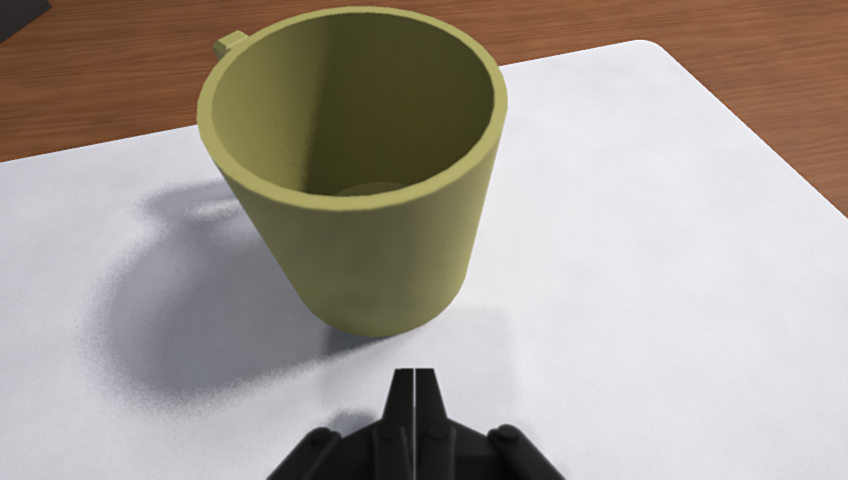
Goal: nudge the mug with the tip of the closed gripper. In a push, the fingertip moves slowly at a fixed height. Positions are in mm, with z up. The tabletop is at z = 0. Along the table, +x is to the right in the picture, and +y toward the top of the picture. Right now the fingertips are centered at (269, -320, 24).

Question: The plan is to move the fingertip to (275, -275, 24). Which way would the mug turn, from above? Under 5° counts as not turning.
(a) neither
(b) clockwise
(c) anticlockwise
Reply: c

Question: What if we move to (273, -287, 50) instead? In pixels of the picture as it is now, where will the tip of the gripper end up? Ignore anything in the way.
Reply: (429, 252)

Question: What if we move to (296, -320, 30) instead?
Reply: (503, 383)
